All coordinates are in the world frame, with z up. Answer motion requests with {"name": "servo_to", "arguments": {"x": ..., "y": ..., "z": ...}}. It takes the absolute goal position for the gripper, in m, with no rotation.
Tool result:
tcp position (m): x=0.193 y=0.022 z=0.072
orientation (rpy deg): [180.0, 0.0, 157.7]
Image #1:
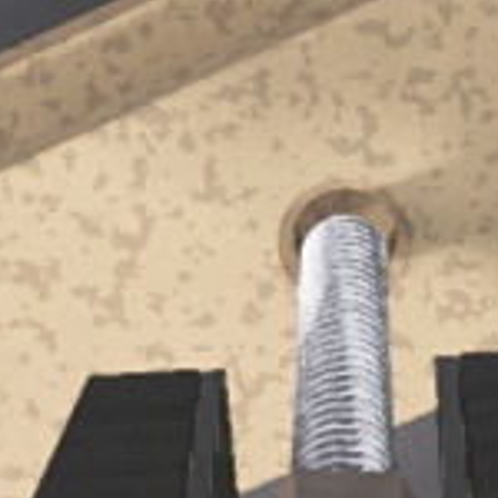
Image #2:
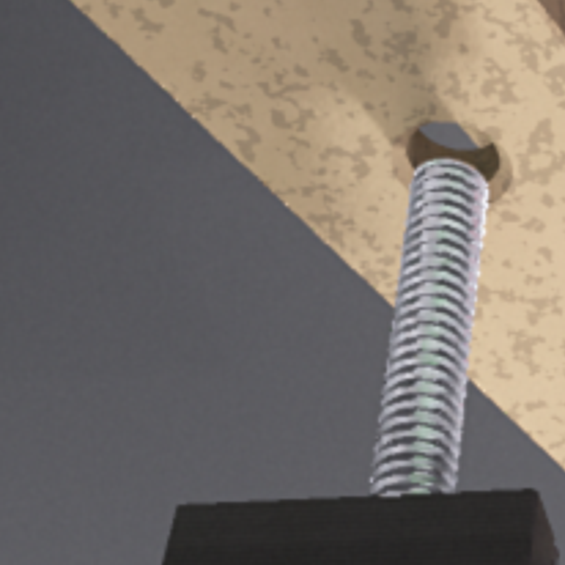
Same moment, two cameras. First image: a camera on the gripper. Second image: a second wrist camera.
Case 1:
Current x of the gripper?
0.193 m
